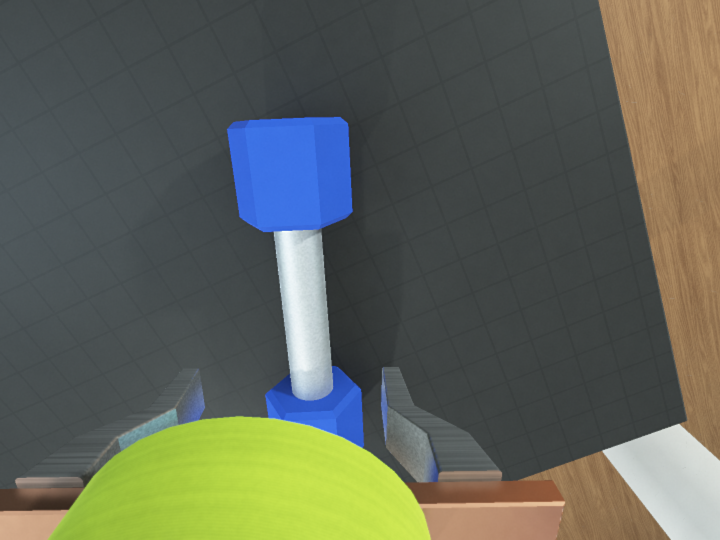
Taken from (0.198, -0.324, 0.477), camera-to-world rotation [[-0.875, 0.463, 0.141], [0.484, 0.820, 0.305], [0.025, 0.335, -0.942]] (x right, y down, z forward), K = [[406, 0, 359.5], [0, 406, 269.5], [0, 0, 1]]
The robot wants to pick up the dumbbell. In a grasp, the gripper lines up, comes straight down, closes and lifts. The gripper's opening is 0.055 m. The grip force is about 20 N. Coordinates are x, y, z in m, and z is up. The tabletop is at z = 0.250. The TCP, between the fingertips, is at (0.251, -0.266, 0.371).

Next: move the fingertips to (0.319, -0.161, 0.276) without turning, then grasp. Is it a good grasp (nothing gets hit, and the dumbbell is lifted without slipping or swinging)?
No

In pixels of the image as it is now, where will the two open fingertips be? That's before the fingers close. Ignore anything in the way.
(265, 464) and (353, 463)

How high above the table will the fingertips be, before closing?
0.026 m

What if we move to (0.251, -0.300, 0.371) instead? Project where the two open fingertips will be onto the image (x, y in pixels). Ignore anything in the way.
(128, 300) and (325, 299)

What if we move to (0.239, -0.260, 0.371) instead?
(245, 389) and (423, 387)

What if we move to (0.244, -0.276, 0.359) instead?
(214, 335) and (383, 334)

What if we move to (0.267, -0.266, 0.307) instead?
(220, 319) and (340, 318)

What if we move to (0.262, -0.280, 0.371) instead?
(145, 371) and (329, 369)
